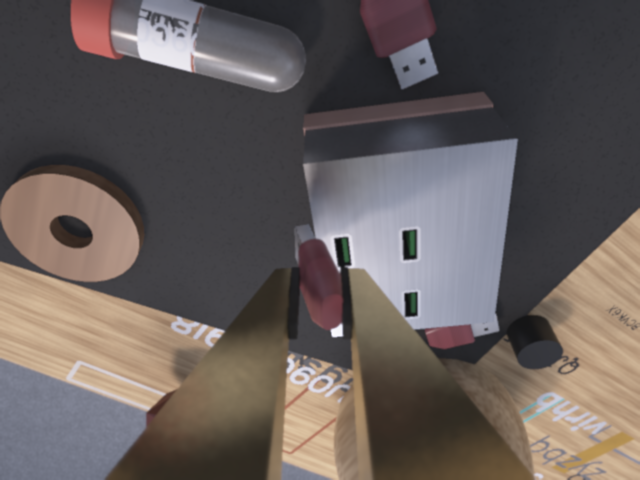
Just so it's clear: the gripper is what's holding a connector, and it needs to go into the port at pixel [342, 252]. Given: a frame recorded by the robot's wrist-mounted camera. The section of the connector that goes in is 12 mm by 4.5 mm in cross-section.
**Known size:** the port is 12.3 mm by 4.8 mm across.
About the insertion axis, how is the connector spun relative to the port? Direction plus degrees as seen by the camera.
CW 7.4°
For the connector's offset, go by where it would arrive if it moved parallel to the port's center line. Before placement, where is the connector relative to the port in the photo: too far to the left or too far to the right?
It's too far to the left.
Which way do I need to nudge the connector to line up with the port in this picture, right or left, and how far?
Right, 12.7 mm
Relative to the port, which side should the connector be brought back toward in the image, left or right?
Right
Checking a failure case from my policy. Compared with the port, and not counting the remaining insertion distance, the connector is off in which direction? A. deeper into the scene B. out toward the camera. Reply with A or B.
B
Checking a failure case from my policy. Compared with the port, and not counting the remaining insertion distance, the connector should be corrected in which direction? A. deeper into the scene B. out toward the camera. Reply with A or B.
A
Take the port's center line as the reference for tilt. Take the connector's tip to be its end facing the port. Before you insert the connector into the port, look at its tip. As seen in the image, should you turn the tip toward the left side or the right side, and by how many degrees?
The right side, 15.3 degrees
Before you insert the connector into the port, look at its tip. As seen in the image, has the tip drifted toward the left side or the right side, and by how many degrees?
The left side, 15.3 degrees
